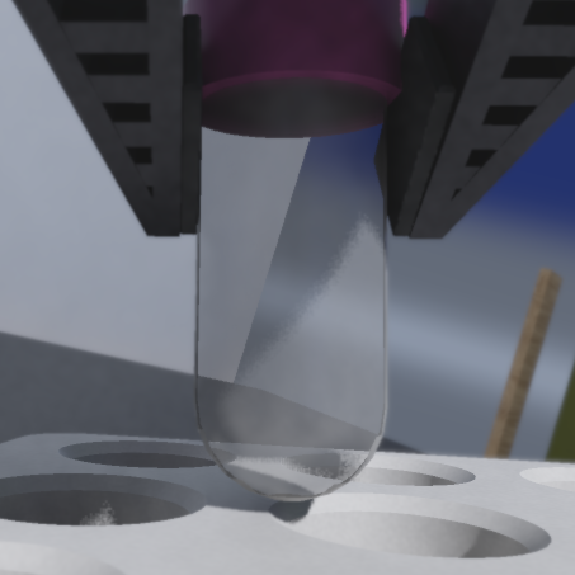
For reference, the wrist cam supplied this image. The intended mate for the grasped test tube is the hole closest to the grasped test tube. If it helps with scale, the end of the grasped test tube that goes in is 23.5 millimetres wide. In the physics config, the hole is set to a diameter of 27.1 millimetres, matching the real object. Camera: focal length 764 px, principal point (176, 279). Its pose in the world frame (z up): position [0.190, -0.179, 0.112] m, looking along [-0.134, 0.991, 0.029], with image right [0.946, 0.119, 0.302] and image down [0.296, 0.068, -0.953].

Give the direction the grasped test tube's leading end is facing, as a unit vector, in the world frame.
[0.29, -0.01, -0.96]
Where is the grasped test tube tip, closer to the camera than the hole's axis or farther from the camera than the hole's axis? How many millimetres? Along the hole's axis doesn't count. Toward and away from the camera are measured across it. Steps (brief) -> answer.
Leading end at (288, 497), hole at (402, 520)
Gap along the axis ≈ 1.3 mm
Pushed straight in, it lands at (287, 508)
Its miss has a component of 1.7 px farther from the camera
Scale that way ≈ 1.79 px/mm
Offset = 1.7 / 1.79 = 0.9 mm
Answer: Farther, 0.9 mm
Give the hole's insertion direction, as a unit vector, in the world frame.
[0.27, -0.02, -0.96]
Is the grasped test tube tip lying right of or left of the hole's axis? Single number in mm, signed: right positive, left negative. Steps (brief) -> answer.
Leading end at (288, 497), hole at (402, 520)
Gap along the axis ≈ 1.3 mm
Pushed straight in, it lands at (287, 508)
Its miss has a component of 115.6 px left
Scale that way ≈ 8.63 px/mm
Offset = 115.6 / 8.63 = 13.4 mm
Answer: -13.4
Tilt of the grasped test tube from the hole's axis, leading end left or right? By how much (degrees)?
Right, 1°
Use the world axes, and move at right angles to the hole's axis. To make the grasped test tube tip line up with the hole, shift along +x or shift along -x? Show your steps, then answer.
Move right ≈ 13.4 mm, along [0.96, -0.10, 0.27]
Move farther from the camera ≈ -1.0 mm, along [0.10, 0.99, 0.01]
x: 13.4 × 0.96 + -1.0 × 0.1 = 12.8 mm
Answer: +x
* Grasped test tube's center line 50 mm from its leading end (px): (291, 95)
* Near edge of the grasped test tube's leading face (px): (286, 501)
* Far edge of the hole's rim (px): (395, 497)
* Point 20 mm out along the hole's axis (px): (405, 347)
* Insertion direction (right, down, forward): [-0.04, 1.00, -0.08]
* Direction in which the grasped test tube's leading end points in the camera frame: [-0.02, 1.00, -0.08]
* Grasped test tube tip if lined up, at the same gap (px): (403, 508)
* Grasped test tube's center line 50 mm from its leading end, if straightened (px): (298, 95)
